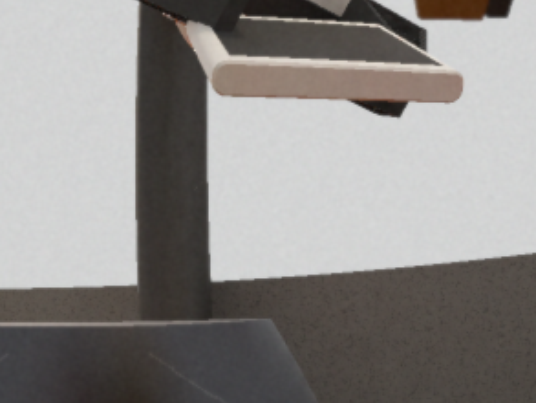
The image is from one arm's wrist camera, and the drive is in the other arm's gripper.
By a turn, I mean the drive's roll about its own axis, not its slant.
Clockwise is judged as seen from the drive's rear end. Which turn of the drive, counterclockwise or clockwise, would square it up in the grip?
counterclockwise
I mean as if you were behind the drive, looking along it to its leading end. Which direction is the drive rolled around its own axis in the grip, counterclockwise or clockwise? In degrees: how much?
clockwise, 23°
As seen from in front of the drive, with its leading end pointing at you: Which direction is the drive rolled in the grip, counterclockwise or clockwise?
counterclockwise
